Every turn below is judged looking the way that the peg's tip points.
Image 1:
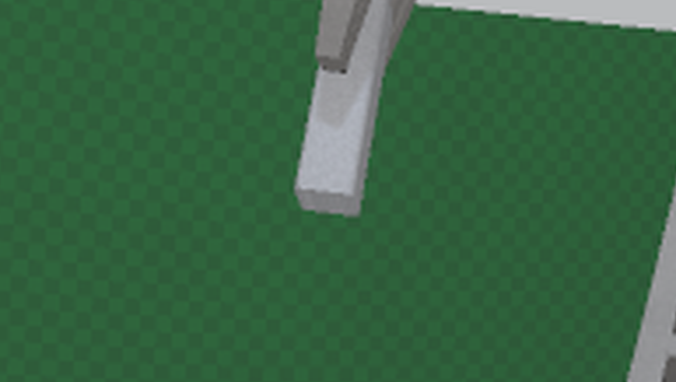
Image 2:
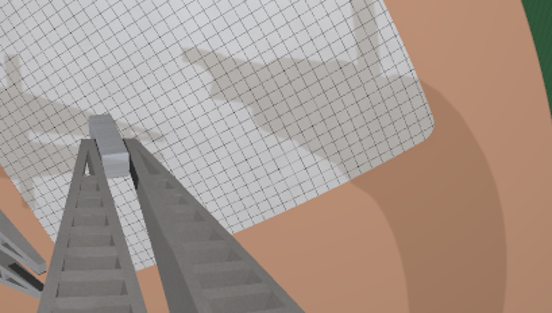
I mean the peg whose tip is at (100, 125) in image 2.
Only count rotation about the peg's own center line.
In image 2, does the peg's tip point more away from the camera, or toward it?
Away
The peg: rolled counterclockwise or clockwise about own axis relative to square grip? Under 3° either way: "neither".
Counterclockwise
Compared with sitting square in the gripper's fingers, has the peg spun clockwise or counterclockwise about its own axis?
Counterclockwise
